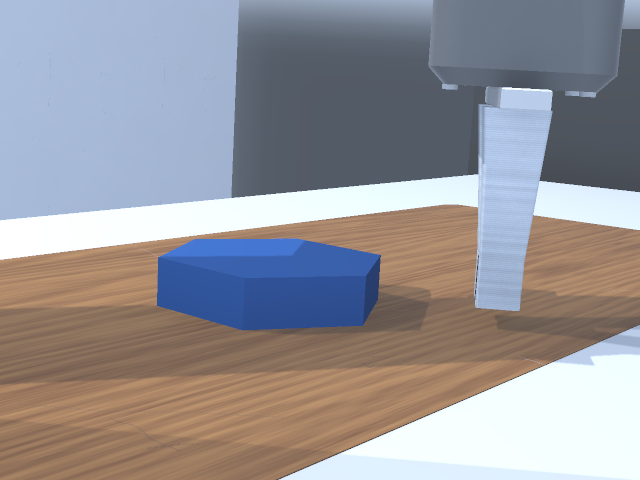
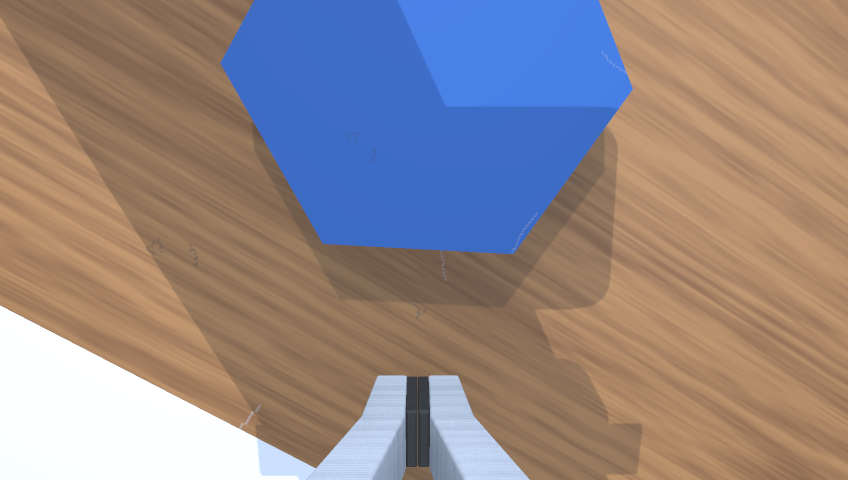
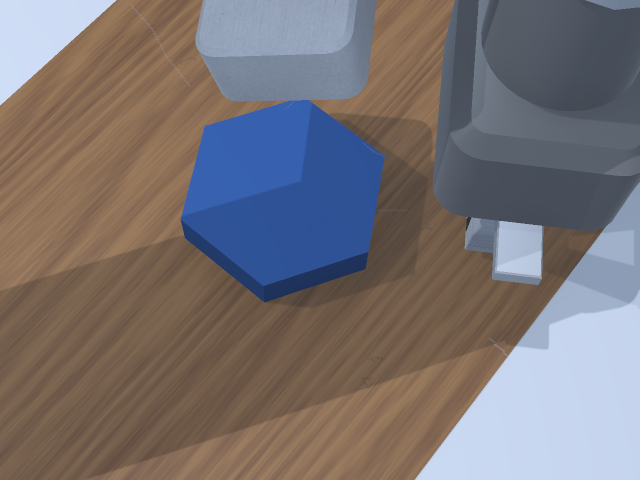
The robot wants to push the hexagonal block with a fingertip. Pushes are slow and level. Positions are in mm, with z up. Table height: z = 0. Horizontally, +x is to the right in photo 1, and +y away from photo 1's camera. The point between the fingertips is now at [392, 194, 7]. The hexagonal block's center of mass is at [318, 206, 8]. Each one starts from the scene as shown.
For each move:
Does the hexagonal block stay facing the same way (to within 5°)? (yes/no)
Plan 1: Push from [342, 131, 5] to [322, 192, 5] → yes
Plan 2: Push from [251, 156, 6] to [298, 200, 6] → no
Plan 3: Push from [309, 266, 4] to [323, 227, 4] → no
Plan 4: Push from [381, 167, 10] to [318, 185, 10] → no
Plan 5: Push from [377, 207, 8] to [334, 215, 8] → no
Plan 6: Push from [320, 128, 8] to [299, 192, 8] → no
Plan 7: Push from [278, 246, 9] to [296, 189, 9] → no
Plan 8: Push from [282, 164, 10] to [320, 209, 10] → yes
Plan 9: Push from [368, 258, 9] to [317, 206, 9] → yes
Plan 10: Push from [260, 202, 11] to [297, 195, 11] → no
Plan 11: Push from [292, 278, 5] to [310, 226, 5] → yes
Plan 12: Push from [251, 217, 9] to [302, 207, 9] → yes
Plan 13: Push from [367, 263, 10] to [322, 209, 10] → yes
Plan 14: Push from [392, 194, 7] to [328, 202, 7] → yes
